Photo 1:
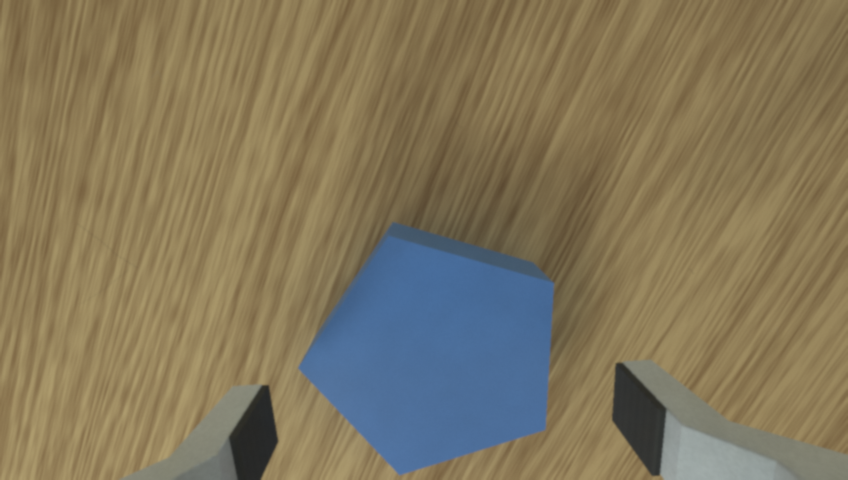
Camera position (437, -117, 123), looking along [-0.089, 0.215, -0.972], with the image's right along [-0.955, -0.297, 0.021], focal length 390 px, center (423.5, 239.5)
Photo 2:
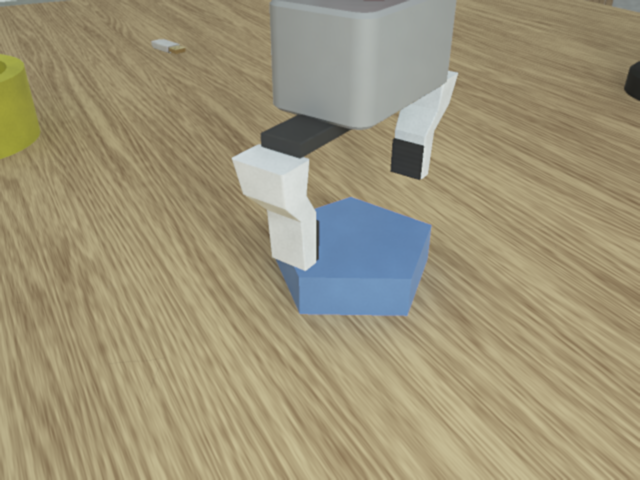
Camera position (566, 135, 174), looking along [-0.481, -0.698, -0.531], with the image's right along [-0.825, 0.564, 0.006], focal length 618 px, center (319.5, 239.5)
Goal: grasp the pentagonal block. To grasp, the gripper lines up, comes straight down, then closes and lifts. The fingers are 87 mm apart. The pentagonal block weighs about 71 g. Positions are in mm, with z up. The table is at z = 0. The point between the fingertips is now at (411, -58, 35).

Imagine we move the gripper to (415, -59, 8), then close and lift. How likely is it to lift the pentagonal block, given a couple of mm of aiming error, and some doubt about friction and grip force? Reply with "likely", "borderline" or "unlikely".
likely

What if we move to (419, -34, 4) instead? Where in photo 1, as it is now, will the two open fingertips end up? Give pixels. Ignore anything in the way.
(269, 406) and (520, 390)
